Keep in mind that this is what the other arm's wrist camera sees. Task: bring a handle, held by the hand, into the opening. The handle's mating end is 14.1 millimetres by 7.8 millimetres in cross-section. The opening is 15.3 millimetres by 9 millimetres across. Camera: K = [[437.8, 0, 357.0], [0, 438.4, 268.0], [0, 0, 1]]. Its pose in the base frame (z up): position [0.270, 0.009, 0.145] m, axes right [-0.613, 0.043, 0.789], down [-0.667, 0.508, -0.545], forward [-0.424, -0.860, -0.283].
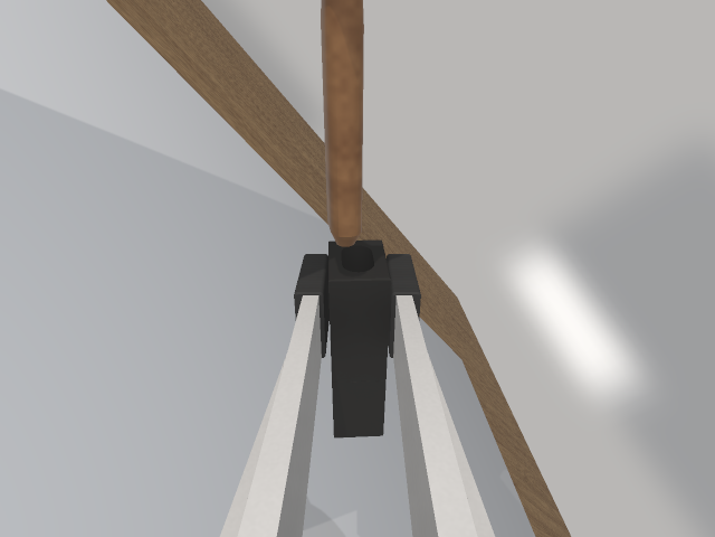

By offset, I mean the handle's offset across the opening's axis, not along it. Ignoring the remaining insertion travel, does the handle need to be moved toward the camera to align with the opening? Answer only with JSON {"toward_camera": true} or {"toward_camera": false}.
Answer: {"toward_camera": false}
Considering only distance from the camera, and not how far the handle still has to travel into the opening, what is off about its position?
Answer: It is too close to the camera
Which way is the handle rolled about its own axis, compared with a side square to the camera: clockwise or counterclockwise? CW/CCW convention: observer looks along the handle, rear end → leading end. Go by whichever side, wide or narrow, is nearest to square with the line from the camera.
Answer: counterclockwise
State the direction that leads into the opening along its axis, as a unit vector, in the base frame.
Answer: [-0.79, 0.00, -0.62]
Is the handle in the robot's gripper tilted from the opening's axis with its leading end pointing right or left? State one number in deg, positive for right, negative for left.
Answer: 0
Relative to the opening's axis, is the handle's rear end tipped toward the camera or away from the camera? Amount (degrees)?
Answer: 0°
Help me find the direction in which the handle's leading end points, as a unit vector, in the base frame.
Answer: [-0.79, 0.00, -0.62]
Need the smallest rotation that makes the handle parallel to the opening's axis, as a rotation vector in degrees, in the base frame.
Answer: [0, 0, 0]
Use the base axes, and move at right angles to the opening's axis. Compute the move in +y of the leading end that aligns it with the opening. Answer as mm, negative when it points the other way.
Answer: -6
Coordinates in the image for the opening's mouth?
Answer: (357, 258)
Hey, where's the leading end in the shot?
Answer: (344, 239)
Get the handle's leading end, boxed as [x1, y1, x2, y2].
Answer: [334, 232, 354, 246]
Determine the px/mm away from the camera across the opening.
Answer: 1.7
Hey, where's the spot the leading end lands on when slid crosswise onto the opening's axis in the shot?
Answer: (357, 228)
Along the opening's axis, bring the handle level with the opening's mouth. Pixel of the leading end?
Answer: (344, 269)
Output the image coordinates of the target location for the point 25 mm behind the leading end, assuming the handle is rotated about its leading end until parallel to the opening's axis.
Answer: (343, 141)
